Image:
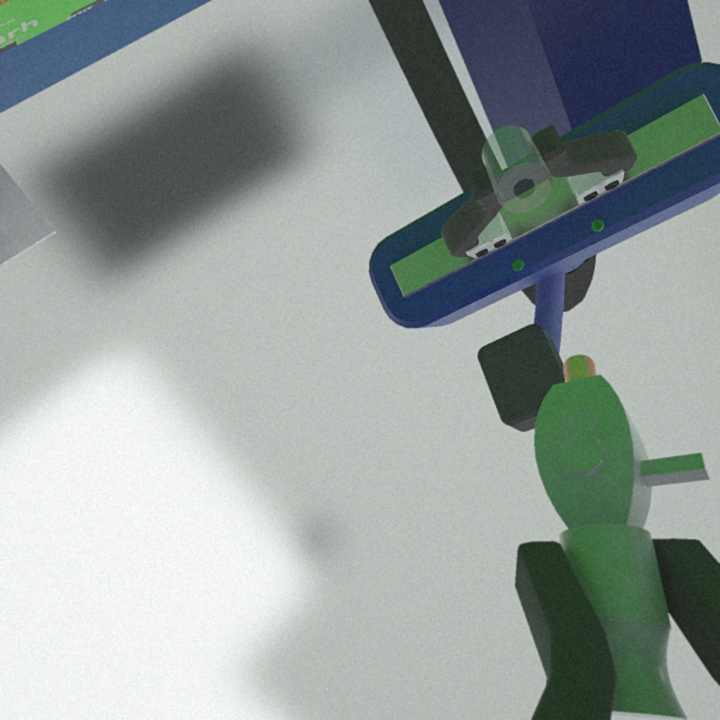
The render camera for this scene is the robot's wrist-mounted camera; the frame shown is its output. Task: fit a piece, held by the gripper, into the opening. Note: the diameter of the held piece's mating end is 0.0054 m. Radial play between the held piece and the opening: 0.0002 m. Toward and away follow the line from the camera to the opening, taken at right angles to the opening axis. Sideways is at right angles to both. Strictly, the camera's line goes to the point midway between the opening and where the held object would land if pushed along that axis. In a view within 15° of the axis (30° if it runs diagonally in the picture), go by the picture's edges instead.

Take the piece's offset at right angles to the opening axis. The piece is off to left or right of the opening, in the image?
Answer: Left
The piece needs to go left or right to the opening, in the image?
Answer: Right
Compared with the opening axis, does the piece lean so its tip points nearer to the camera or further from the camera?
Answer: Nearer
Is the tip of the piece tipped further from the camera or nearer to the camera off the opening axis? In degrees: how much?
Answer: 9° nearer
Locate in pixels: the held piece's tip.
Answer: (578, 361)
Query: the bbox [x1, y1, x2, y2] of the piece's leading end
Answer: [565, 354, 591, 367]
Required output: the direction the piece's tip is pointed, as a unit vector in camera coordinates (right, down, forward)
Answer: [0.08, -0.84, 0.53]
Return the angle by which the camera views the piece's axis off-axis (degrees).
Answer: 58
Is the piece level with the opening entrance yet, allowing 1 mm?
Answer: No
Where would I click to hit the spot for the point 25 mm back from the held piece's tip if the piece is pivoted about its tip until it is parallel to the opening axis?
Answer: (624, 475)
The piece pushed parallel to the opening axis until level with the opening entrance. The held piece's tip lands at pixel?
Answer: (510, 194)
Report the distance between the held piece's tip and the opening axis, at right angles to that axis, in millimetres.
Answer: 4
